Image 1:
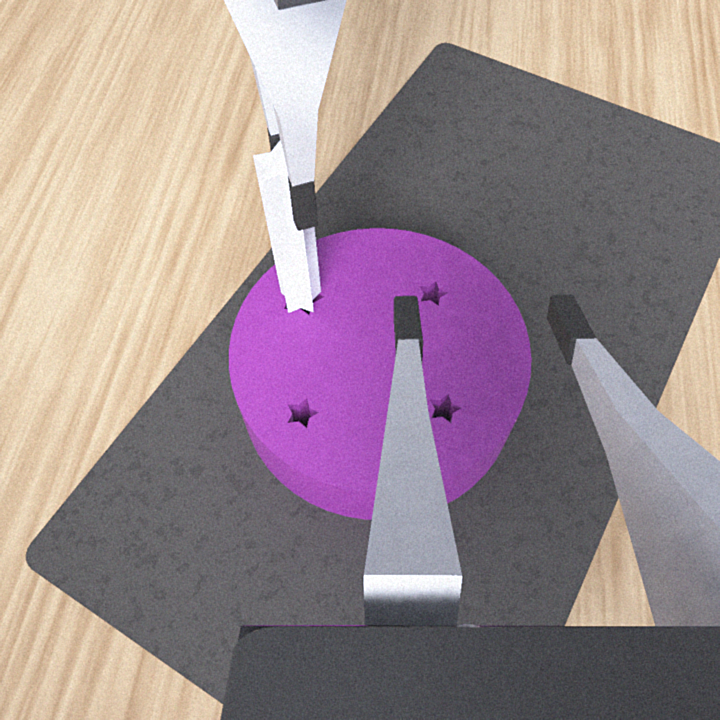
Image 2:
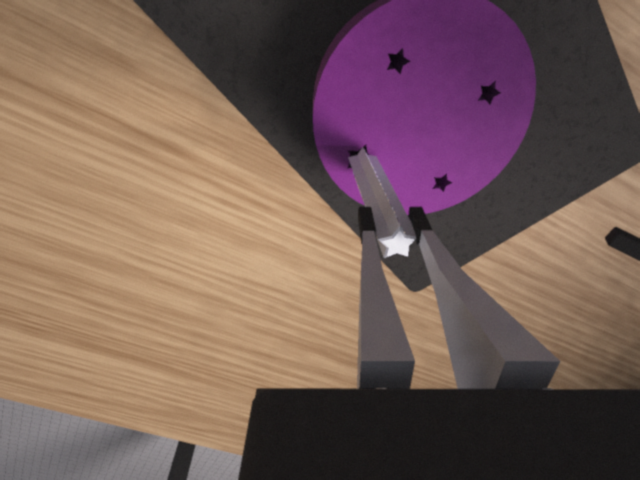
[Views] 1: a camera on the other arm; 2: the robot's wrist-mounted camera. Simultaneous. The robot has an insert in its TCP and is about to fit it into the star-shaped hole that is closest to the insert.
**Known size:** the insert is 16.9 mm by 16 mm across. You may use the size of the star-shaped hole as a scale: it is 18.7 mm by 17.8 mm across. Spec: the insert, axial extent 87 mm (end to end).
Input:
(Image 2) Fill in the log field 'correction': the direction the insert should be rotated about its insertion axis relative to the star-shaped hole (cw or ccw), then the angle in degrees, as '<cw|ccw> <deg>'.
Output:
cw 18
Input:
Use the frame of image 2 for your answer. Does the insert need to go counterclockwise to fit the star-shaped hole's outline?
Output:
No
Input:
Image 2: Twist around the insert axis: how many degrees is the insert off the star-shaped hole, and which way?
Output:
18°, counterclockwise
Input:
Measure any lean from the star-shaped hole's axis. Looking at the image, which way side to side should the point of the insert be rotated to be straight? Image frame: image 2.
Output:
Right
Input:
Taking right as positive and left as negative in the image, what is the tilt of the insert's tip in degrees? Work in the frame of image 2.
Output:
-3°
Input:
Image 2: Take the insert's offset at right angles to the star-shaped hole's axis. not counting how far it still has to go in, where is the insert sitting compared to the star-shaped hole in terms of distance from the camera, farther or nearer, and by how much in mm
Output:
farther, 0.9 mm
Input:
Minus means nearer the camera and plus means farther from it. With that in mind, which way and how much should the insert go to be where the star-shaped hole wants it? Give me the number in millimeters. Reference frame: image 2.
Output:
-0.9 mm
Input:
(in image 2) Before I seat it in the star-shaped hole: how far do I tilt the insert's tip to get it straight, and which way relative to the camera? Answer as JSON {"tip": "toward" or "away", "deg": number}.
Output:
{"tip": "away", "deg": 2}
